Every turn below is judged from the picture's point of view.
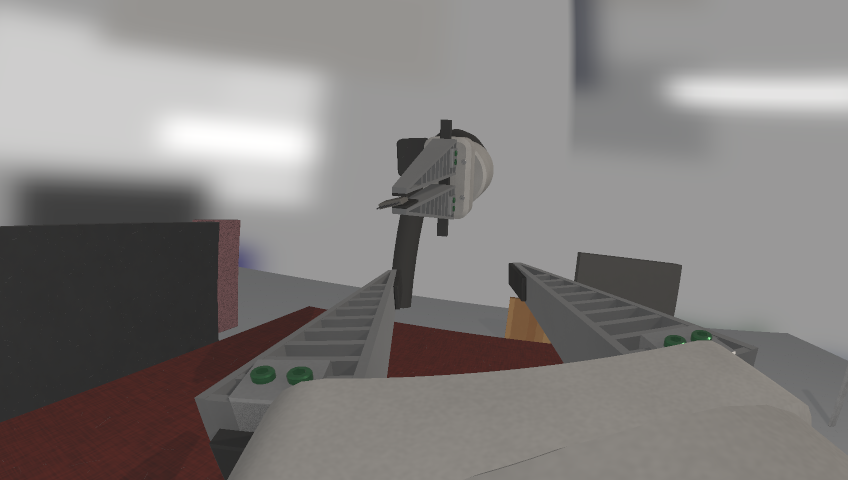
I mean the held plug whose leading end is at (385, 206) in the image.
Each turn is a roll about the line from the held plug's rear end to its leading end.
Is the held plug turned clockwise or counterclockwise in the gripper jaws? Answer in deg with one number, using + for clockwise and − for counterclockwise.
-16.7
